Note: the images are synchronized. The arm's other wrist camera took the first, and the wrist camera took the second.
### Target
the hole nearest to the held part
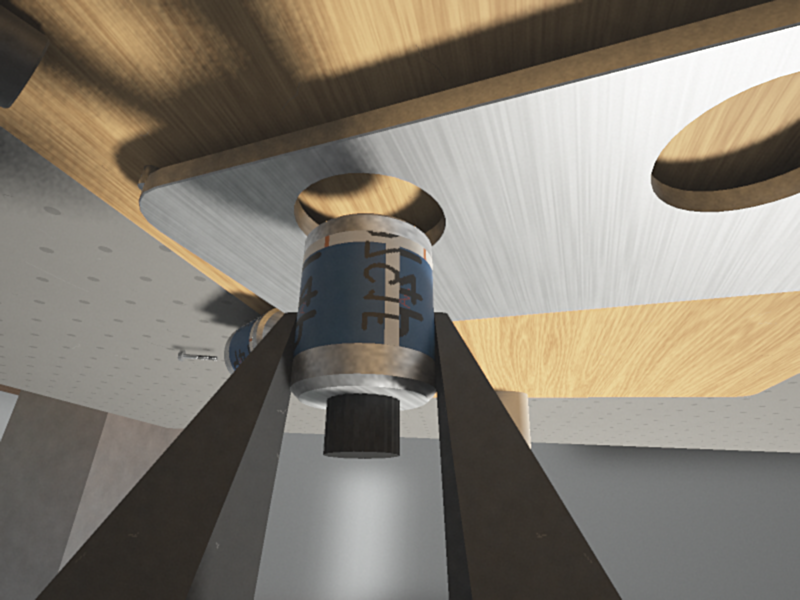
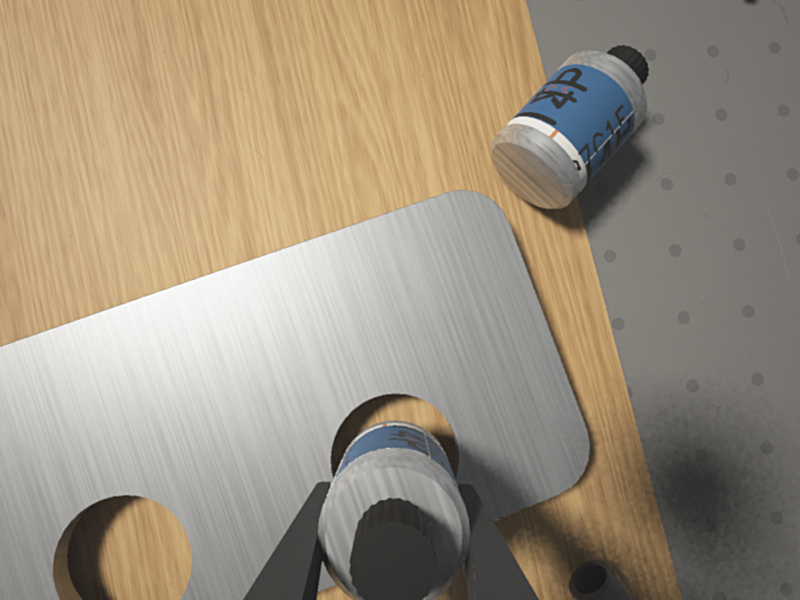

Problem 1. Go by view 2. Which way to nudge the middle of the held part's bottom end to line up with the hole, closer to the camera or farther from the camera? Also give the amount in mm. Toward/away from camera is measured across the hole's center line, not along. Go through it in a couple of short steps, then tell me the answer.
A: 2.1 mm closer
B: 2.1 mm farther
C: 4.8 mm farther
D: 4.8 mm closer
View 2: leading end at [395, 473], hole at [395, 458]
View 1: leading end at [368, 245], hole at [370, 223]
Let g be the gap along the axis, d the offset away from view 2's camera, and s the offset to the right in view 2
s ≈ -0.8 mm
In view 2 it looks 4.4 mm out along the axis: 0.28 g + 0.96 d + 0.01 s = 4.4
In view 1 it looks 5.9 mm out along the axis: 0.83 g - 0.53 d + 0.15 s = 5.9
Solving: g = 8.6 mm, d = 2.1 mm
Answer: A
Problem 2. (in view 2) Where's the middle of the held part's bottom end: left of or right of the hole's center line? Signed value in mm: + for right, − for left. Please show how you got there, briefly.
Leading end at [395, 473], hole at [395, 458]
Gap along the axis ≈ 8.5 mm
Pushed straight in, it lands at [393, 465]
Its miss has a component of 2.3 px left
Scale that way ≈ 3.03 px/mm
Offset = 2.3 / 3.03 = 0.8 mm
Answer: -0.8
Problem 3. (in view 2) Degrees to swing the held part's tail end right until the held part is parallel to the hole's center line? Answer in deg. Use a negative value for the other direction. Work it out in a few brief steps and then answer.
Leading end at [395, 473]
50 mm back along its center line: [393, 556]
If it were straight, that would be at [405, 555]
The difference has a component of 12.4 px left
At about 5.01 px/mm, that's 12.4 / 5.01 = 2.5 mm
Its tail end leans asin(2.5 / 50) = 3° that way, so its leading end points right
Answer: 3
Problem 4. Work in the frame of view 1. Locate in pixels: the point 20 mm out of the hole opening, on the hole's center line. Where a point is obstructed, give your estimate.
[364, 286]
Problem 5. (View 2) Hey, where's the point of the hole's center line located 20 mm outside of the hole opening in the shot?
[398, 479]
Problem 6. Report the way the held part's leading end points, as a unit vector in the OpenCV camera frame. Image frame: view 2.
[0.00, 0.06, 1.00]
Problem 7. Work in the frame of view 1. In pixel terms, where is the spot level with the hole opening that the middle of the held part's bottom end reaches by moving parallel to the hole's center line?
[371, 218]
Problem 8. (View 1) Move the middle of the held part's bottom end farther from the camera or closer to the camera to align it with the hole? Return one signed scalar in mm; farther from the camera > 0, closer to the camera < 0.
2.2
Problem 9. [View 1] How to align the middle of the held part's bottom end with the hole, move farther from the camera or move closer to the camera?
Farther
